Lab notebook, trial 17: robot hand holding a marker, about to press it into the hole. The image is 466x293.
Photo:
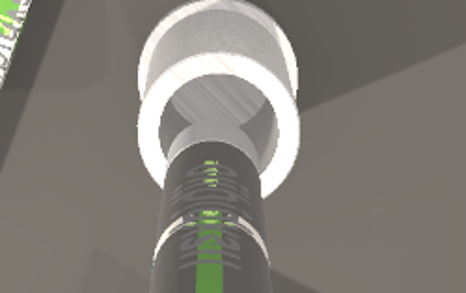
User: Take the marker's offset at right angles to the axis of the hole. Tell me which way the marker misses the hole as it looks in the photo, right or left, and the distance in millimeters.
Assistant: Left, 1.1 millimeters
